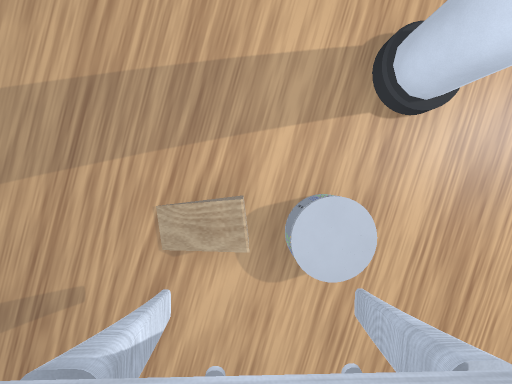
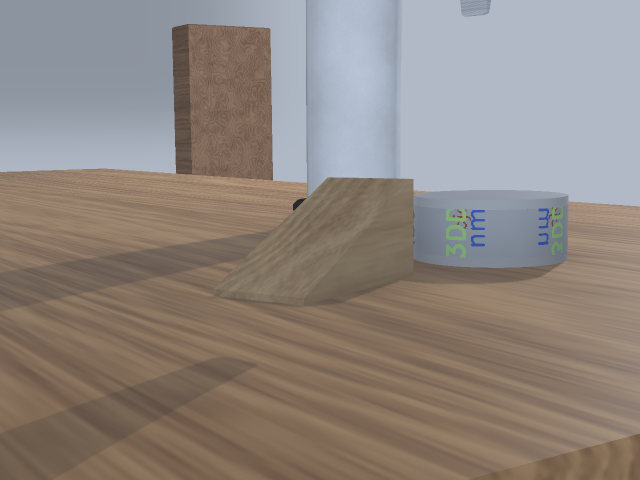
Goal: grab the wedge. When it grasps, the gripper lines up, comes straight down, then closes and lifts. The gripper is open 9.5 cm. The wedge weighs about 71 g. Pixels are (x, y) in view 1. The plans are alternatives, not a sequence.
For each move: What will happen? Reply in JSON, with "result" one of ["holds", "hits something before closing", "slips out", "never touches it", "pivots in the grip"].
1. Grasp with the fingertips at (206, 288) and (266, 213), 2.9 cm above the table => {"result": "slips out"}
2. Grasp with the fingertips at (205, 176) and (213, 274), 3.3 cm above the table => {"result": "holds"}
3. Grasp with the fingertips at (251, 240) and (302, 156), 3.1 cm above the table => {"result": "hits something before closing"}
